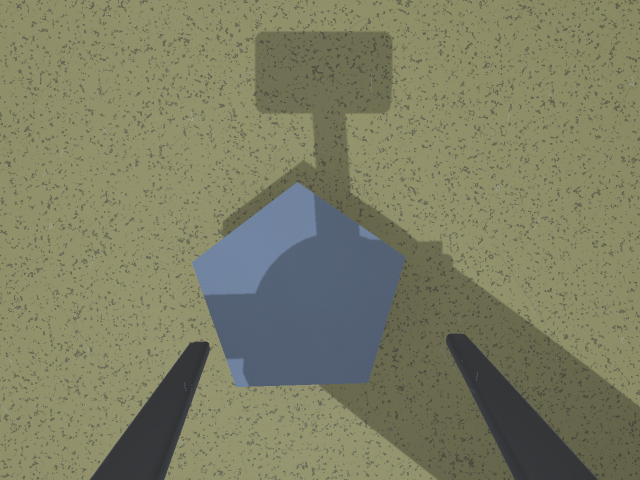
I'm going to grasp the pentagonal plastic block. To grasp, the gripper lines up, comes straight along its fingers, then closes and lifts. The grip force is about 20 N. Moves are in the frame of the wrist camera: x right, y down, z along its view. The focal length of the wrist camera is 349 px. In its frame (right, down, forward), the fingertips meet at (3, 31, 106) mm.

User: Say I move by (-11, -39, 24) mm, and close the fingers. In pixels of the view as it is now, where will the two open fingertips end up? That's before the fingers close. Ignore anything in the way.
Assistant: (201, 221) and (395, 216)

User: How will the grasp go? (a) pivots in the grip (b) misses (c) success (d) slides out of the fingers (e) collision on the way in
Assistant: d

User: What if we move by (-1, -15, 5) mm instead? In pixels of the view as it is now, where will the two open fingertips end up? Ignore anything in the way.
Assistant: (212, 295) and (437, 288)

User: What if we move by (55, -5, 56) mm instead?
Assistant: (366, 297) and (520, 293)

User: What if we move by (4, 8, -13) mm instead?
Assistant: (207, 390) and (476, 381)

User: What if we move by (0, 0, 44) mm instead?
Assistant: (242, 315) and (409, 310)

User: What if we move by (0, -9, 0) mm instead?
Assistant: (209, 316) and (446, 309)

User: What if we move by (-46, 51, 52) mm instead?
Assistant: (145, 423) and (304, 418)

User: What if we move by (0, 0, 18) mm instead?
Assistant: (225, 330) and (427, 324)
